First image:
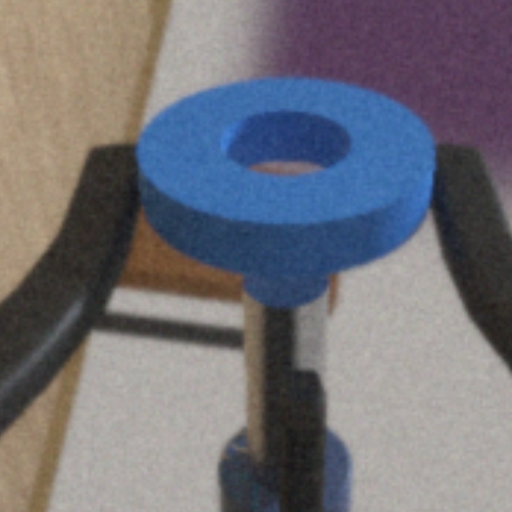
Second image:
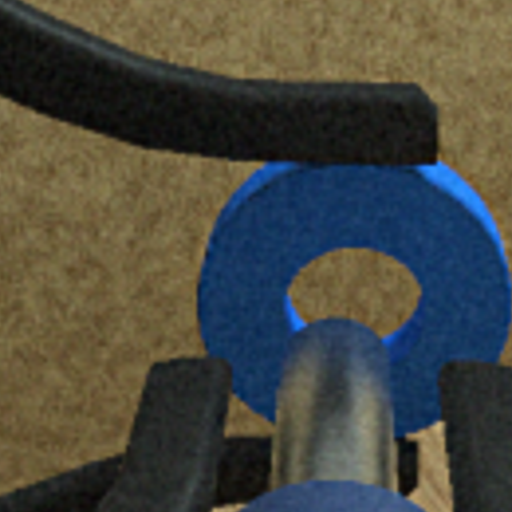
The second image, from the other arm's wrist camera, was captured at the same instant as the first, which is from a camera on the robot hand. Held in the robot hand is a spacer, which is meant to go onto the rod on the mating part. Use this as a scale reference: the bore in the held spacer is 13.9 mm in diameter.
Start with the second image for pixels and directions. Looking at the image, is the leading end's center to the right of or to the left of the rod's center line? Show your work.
Leading end at [354, 312], rod at [335, 365]
Gap along the axis ≈ 10.6 mm
Pushed straight on, it lands at [355, 366]
Its miss has a component of 19.7 px right
Scale that way ≈ 11.03 px/mm
Offset = 19.7 / 11.03 = 1.8 mm
Answer: right
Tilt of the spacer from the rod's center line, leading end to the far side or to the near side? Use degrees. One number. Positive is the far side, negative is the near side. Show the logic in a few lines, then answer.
Leading end at [354, 312]
10 mm back along its center line: [354, 269]
If it were straight, that would be at [354, 269]
The difference has a component of 0.0 px to the near side
At about 8.67 px/mm, that's 0.0 / 8.67 = 0.0 mm
Its rear end leans asin(0.0 / 10) = 0° that way
Answer: 0
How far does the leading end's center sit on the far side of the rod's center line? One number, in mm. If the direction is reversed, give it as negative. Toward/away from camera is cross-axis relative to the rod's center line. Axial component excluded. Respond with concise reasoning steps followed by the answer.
The second image: leading end at [354, 312], rod at [335, 365]
The first image: leading end at [286, 193], rod at [285, 280]
Let g be the gap along the axis, d the offset away from the second image's camera, and s the offset to the right in the second image
s ≈ 1.8 mm
In the second image it looks 5.2 mm out along the axis: 0.49 g - 0.87 d + 0.01 s = 5.2
In the first image it looks 9.5 mm out along the axis: 0.79 g + 0.01 d + 0.61 s = 9.5
Solving: g = 10.6 mm, d = 0.0 mm
Answer: 0.0
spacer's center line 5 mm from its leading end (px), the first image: [286, 153]
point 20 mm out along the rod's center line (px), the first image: [285, 124]
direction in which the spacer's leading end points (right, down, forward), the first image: [-0.01, 0.84, 0.54]
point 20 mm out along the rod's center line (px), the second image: [336, 272]
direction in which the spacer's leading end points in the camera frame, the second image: [0.00, 0.51, -0.86]
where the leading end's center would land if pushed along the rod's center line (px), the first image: [285, 270]
